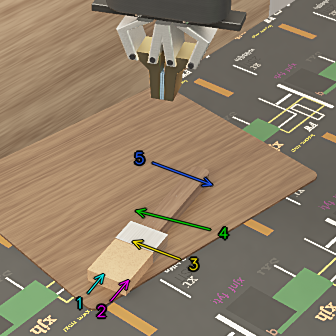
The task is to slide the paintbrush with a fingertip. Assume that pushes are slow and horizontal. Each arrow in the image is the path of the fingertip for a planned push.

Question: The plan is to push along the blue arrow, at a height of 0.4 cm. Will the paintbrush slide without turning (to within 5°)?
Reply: No
